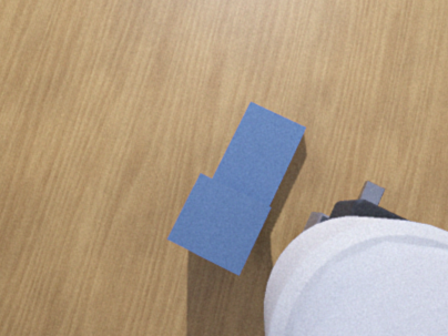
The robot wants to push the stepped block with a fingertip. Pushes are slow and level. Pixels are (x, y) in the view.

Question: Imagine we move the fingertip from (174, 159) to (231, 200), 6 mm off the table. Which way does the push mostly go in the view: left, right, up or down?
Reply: right

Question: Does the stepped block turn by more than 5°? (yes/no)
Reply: no
